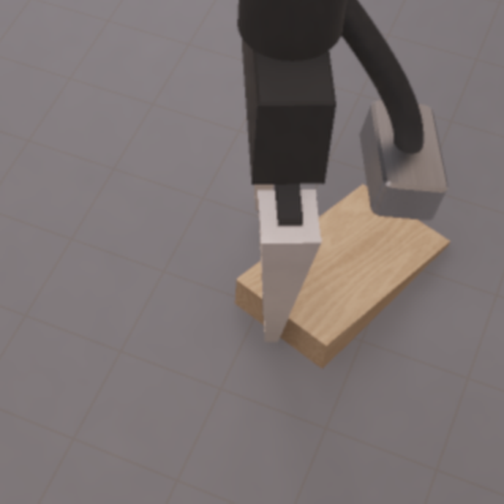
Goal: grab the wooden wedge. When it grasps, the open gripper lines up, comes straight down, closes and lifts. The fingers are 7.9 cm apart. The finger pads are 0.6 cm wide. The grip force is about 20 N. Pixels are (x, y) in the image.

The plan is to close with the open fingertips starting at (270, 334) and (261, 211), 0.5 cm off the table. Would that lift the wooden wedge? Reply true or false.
false
